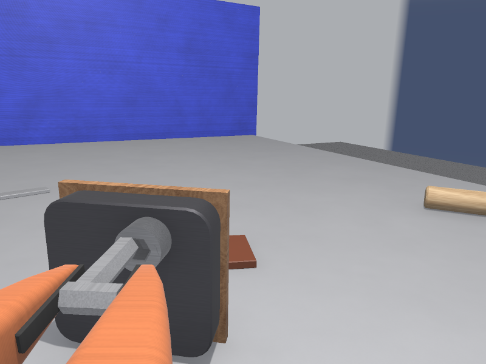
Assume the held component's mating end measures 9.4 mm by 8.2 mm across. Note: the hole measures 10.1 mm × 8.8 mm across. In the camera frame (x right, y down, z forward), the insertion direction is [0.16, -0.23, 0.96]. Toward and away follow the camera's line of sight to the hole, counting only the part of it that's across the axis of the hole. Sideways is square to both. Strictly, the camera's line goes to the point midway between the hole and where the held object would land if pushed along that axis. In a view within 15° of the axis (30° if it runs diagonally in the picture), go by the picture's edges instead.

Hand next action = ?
Swing the held component's tail end 4° up in the image, pivoting on its tip. Move the held component 3.8 mm down in the image and 0.8 mm toward the camera. Then slide it straight in.
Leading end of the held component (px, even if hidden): (127, 246)
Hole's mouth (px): (137, 250)
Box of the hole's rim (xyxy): [126, 239, 148, 260]
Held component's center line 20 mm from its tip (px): (105, 271)
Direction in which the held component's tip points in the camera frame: [0.09, -0.26, 0.96]
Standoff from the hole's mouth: 1.7 mm
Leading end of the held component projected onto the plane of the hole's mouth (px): (129, 244)
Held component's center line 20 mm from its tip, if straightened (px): (101, 269)
